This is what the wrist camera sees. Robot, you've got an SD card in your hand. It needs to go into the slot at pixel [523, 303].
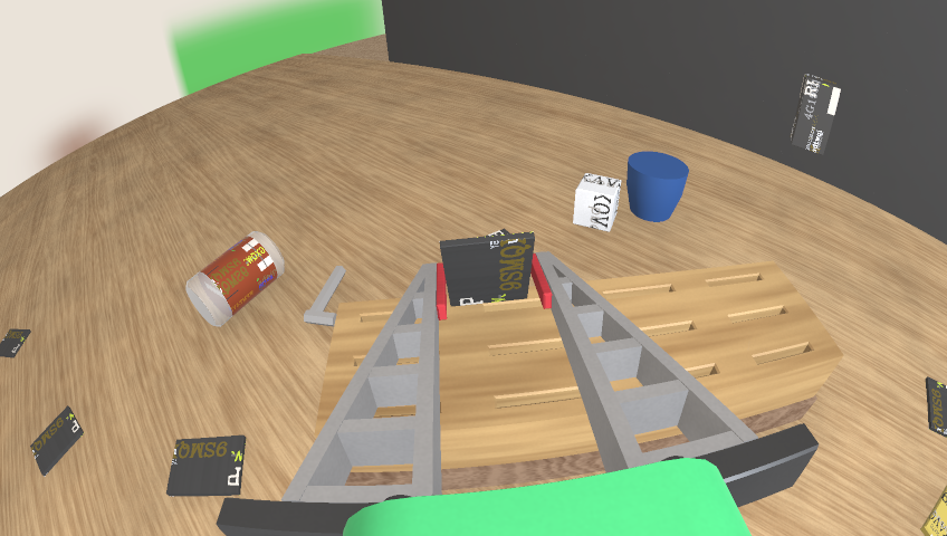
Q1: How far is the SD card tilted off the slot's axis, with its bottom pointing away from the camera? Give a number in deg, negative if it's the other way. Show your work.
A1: If it were straight, the SD card would be seen about 47° from end-on
It's seen about 29° from end-on
Its top leans 47 - 29 = 18° closer to the camera, so its bottom points farther from the camera
Final answer: 18
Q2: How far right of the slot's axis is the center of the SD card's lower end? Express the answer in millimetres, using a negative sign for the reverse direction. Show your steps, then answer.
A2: Bottom at (488, 300), slot at (523, 303)
Gap along the axis ≈ 2.0 mm
Pushed straight in, it lands at (488, 304)
Its miss has a component of 34.3 px left
Scale that way ≈ 3.18 px/mm
Offset = 34.3 / 3.18 = 10.8 mm
Final answer: -10.8
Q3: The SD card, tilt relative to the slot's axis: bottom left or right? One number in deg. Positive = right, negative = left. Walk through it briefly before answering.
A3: Bottom at (488, 300)
30 mm back along its center line: (487, 243)
If it were straight, that would be at (484, 219)
The difference has a component of 3.2 px right
At about 3.81 px/mm, that's 3.2 / 3.81 = 0.8 mm
Its top leans asin(0.8 / 30) = 2° that way, so its bottom points left
Final answer: -2
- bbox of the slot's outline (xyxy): [483, 297, 562, 310]
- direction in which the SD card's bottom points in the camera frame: [0.04, 0.54, 0.84]
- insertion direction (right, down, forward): [0.06, 0.77, 0.63]
